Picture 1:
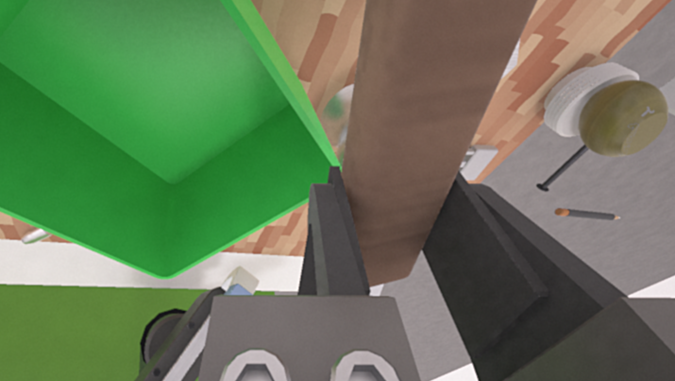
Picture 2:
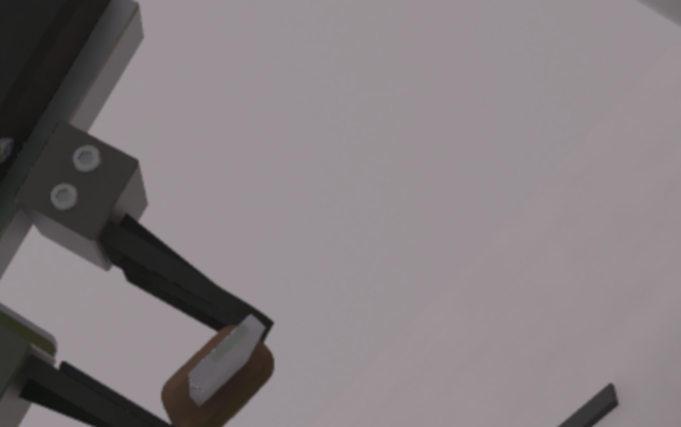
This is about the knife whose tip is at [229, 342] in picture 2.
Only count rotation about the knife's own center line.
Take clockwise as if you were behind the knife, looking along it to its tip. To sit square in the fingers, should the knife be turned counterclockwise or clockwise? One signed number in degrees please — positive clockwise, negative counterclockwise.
16
